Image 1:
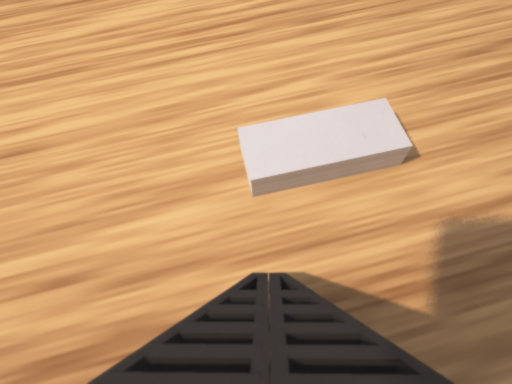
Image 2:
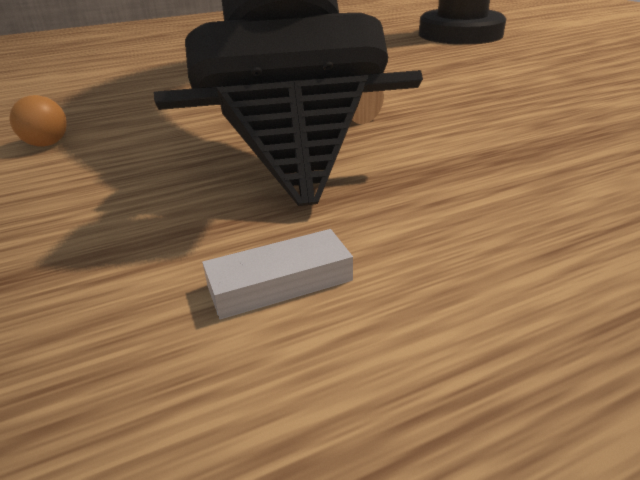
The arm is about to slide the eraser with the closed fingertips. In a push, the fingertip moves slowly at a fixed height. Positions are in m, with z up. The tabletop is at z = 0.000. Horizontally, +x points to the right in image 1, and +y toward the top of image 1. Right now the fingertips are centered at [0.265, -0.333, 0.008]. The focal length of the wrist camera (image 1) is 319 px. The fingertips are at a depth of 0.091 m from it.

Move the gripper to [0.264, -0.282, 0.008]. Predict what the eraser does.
It slides, and turns clockwise by about 35° (seen from above).

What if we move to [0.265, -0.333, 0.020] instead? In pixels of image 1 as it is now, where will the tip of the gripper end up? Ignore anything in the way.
[268, 267]

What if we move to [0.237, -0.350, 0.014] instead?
[156, 341]
